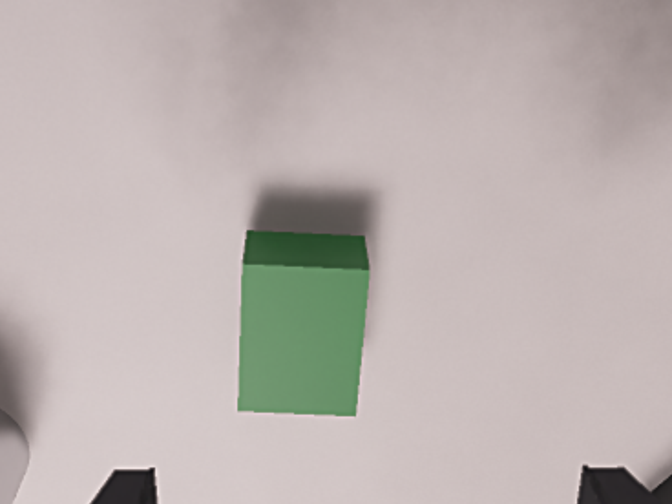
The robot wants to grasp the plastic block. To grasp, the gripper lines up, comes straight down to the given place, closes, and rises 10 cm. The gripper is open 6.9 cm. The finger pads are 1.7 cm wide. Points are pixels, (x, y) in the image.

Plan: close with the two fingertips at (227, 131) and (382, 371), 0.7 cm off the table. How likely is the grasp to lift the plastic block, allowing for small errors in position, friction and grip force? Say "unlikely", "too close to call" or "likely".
too close to call
